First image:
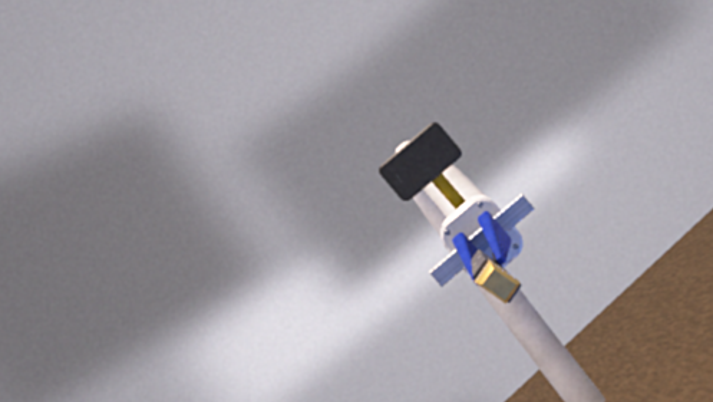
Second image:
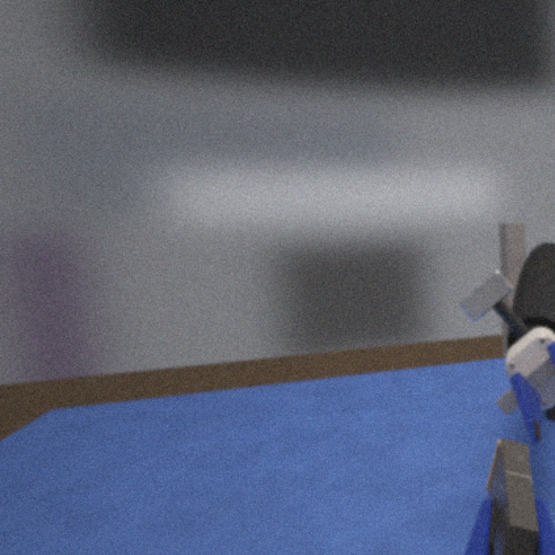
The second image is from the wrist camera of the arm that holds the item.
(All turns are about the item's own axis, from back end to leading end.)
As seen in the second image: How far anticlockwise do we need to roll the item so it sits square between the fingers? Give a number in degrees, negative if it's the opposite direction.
+15
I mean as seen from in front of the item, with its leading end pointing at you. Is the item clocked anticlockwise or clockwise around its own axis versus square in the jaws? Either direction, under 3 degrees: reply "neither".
Anticlockwise
